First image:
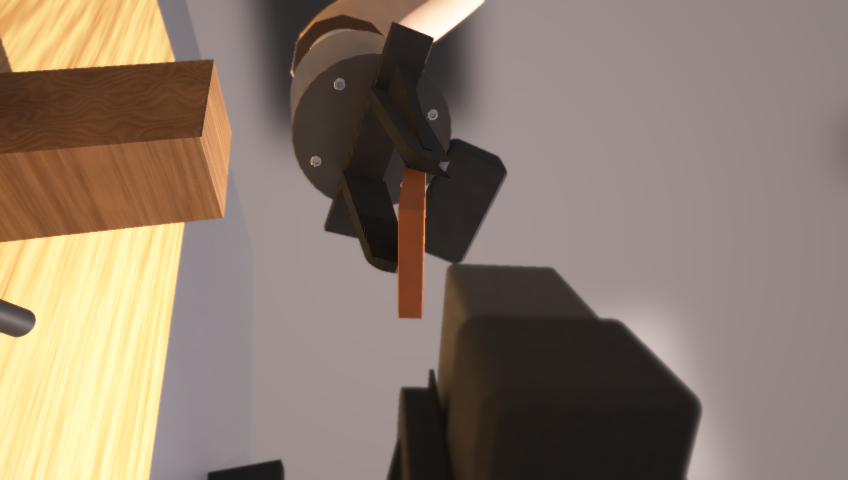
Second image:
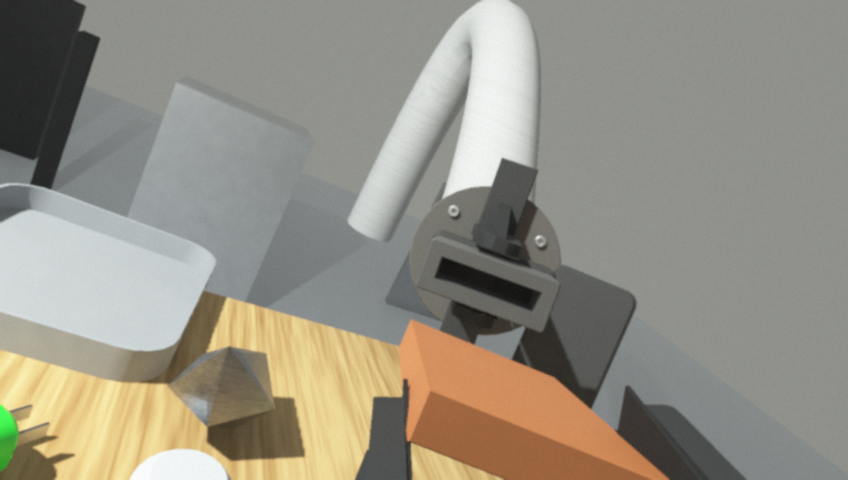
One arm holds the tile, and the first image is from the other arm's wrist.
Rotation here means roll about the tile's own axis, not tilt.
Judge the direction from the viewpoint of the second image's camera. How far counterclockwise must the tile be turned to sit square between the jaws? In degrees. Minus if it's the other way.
20.0
